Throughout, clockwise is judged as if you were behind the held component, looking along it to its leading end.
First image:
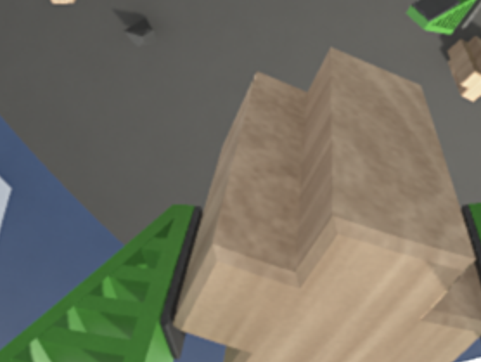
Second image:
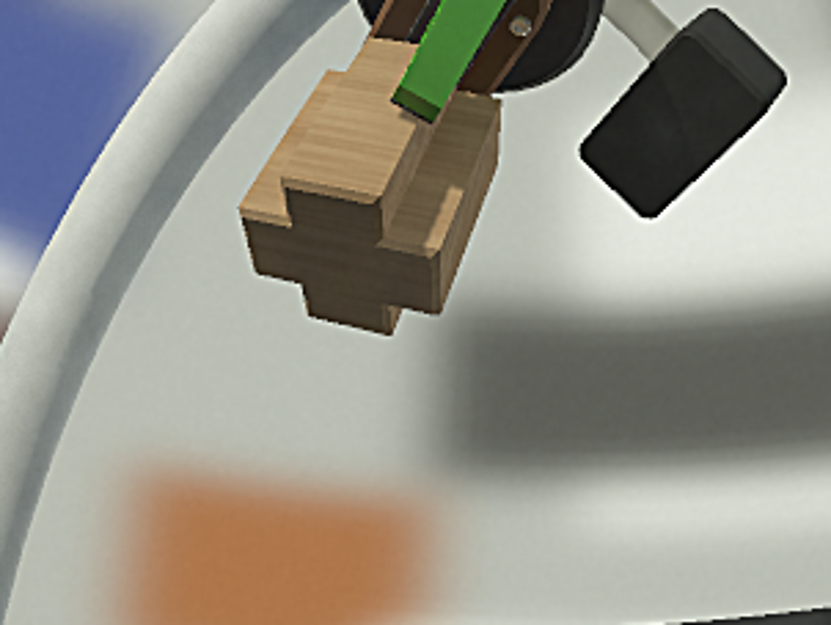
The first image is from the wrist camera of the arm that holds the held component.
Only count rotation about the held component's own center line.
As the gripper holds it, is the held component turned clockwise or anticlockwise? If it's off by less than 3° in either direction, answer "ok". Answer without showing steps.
Clockwise
